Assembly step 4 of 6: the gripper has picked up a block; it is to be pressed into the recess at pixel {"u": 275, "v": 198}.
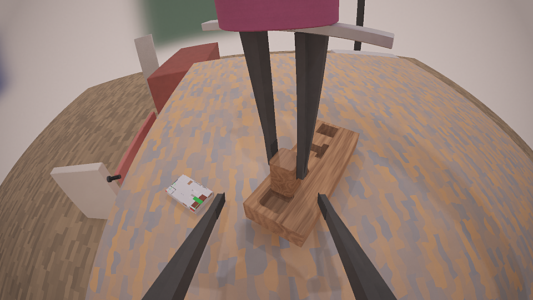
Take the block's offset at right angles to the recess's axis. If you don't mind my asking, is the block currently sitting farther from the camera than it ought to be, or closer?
farther

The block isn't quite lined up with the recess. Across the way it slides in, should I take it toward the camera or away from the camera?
toward

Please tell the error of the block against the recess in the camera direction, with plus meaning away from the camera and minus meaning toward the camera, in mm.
+15.0 mm

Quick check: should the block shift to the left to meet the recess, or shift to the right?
It should shift to the left.

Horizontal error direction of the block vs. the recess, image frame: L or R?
R
